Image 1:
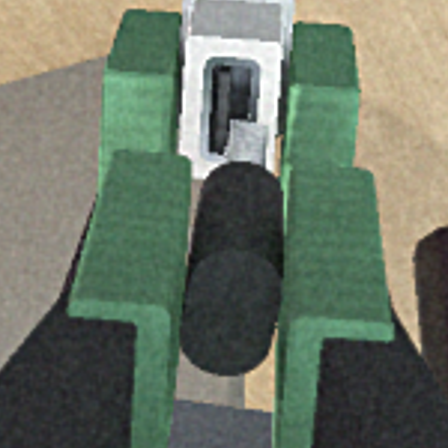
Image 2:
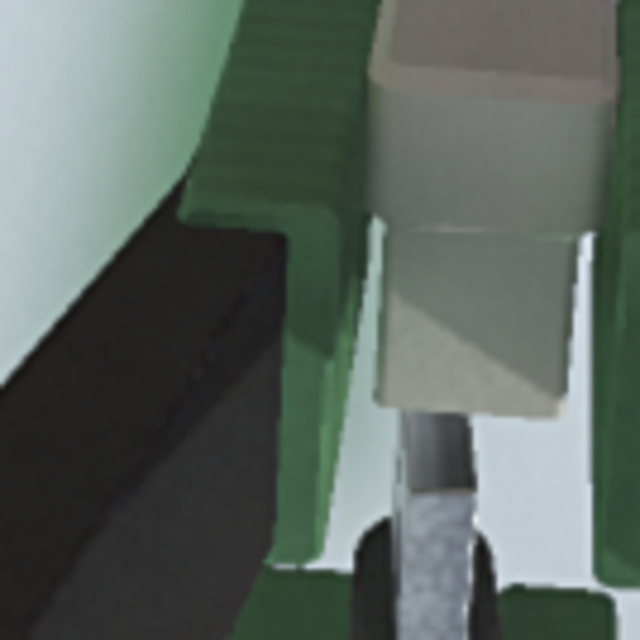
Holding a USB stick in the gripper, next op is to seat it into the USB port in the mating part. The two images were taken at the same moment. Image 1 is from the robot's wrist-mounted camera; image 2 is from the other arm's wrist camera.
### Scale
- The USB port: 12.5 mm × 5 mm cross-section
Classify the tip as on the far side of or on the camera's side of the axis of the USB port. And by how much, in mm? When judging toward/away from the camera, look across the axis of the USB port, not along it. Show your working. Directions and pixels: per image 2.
Image 2: tip at (438, 427), USB port at (475, 318)
Image 1: tip at (240, 164), USB port at (229, 110)
Let g be the gap along the axis, d the offset away from image 2's camera, and s the offset to the right in image 2
s ≈ -2.0 mm
In image 2 it looks 6.9 mm out along the axis: 0.82 g - 0.57 d = 6.9
In image 1 it looks 6.3 mm out along the axis: 0.45 g - 0.89 d + 0.02 s = 6.3
Solving: g = 5.3 mm, d = -4.4 mm
Final answer: camera's side, 4.4 mm
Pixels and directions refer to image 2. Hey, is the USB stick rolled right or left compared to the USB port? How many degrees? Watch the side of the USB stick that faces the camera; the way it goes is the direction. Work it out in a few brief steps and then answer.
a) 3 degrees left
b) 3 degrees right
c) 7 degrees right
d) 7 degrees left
Across its tip, its midline runs from (403, 427) to (472, 427)
Matched to the USB port, that would run from (403, 424) to (472, 430)
So it's rolled about 7° right
Final answer: c
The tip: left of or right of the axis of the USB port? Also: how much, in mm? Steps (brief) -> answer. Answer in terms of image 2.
Tip at (438, 427), USB port at (475, 318)
Gap along the axis ≈ 5.2 mm
Pushed straight in, it lands at (442, 358)
Its miss has a component of 29.8 px left
Scale that way ≈ 15.13 px/mm
Offset = 29.8 / 15.13 = 2.0 mm
Final answer: left, 2.0 mm
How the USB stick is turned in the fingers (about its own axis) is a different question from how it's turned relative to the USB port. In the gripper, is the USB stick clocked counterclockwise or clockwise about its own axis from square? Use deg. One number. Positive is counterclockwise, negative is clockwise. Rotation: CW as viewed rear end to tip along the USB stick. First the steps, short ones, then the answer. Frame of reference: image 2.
Across its tip, its midline runs from (403, 427) to (472, 427)
Square in the fingers, that would run from (403, 424) to (472, 430)
So it's rolled about 7° clockwise
Final answer: -7
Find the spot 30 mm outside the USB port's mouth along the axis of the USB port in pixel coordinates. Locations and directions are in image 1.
(216, 241)
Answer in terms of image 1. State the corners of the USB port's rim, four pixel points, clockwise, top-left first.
(213, 63), (252, 66), (245, 156), (207, 153)
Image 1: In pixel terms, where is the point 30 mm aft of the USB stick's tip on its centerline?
(230, 310)
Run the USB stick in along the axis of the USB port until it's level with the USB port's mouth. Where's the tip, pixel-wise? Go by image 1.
(242, 144)
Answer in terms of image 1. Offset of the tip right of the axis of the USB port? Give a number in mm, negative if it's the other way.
+2.0
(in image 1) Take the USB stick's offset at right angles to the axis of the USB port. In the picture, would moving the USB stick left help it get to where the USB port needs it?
Yes
